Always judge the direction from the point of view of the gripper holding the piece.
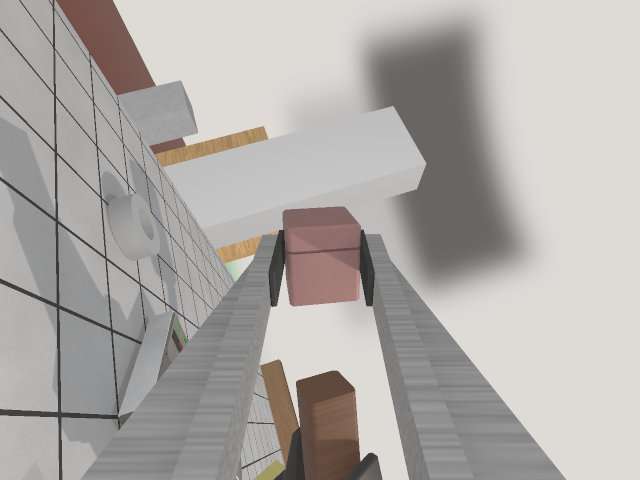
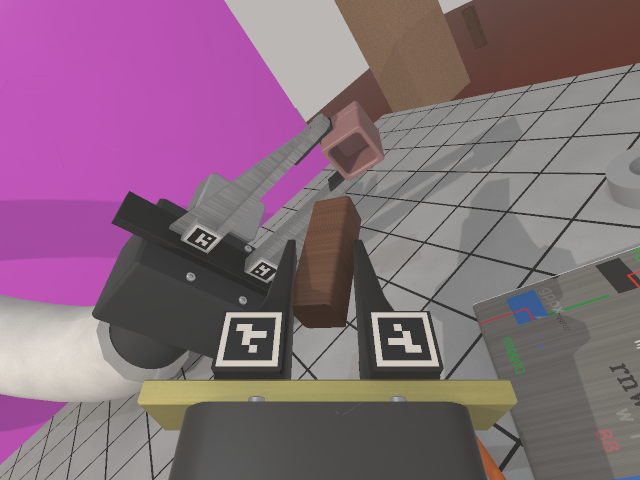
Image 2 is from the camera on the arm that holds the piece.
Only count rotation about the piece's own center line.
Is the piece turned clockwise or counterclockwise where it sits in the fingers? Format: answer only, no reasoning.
counterclockwise

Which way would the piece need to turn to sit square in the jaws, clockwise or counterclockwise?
clockwise

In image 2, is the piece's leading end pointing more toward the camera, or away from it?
away
